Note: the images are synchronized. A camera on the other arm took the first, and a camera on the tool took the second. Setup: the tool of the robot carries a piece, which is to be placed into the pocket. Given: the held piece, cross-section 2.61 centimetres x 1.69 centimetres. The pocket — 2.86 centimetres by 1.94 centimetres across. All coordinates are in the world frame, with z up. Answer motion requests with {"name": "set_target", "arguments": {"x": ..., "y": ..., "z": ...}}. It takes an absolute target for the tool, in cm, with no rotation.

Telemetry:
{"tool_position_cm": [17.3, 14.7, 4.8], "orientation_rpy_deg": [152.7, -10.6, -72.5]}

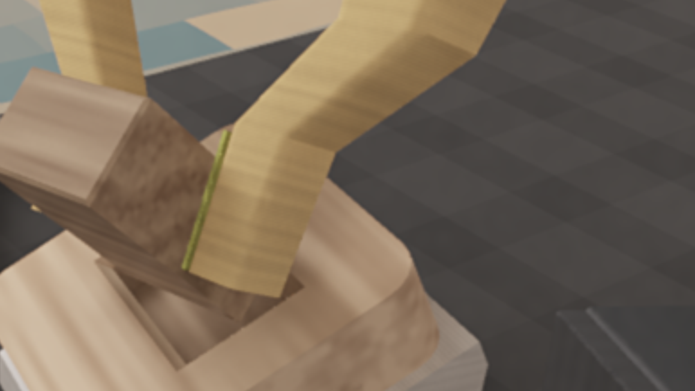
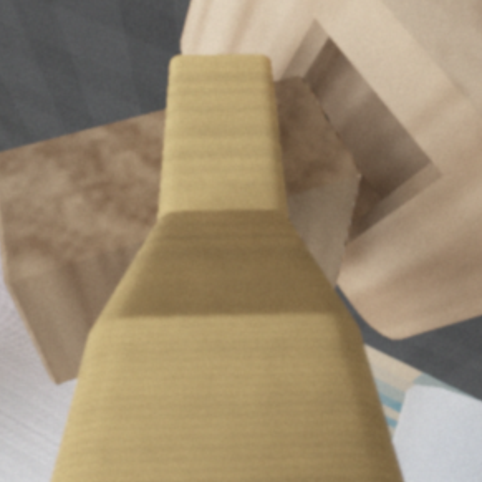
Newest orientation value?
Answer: [152.7, -10.6, -72.5]
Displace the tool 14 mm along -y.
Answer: {"name": "set_target", "arguments": {"x": 17.3, "y": 13.3, "z": 4.8}}
